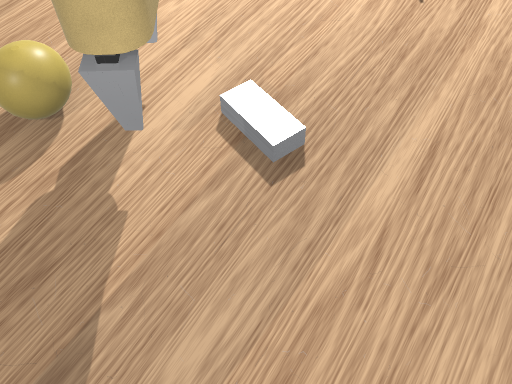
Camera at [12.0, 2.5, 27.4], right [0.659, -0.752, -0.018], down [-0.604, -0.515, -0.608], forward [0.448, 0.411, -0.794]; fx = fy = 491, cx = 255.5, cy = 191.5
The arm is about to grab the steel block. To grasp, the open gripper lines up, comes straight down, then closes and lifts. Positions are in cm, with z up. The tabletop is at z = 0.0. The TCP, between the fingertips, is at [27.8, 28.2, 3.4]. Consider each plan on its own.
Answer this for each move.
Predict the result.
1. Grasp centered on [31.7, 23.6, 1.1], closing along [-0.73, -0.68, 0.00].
It slips out as the fingers close.
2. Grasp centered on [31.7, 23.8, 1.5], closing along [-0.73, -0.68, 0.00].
It slips out as the fingers close.
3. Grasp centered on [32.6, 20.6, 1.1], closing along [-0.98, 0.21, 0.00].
It's held firmly, and lifts cleanly.
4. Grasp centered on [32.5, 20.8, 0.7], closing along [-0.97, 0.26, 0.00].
It's held firmly, and lifts cleanly.
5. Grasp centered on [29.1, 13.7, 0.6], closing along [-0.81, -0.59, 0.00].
A finger hits the steel block on the way in.
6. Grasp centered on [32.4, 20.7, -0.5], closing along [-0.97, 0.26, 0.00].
A finger hits the table on the way in.
